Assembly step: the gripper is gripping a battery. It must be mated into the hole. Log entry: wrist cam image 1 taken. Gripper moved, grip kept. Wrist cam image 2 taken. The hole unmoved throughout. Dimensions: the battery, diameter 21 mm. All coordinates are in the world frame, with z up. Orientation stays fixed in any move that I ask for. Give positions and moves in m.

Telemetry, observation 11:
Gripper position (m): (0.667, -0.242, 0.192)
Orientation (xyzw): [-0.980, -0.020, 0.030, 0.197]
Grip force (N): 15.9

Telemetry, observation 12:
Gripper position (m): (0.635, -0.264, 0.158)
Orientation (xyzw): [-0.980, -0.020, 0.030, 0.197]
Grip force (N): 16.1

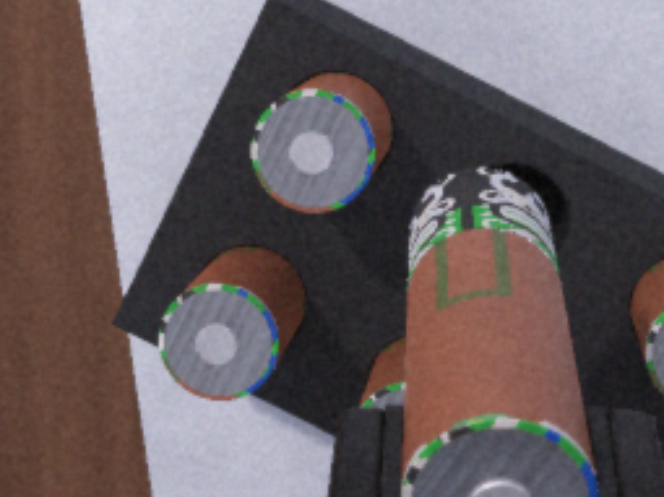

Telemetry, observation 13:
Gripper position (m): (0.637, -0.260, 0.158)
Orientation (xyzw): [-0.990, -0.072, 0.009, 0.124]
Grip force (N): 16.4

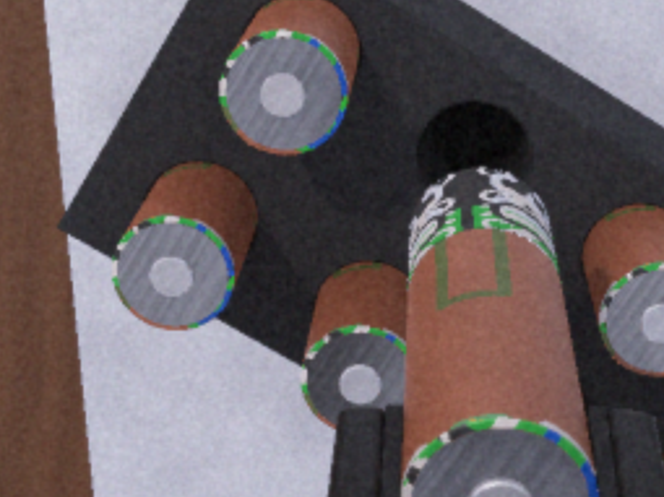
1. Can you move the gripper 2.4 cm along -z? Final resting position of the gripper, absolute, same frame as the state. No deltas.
(0.637, -0.260, 0.134)
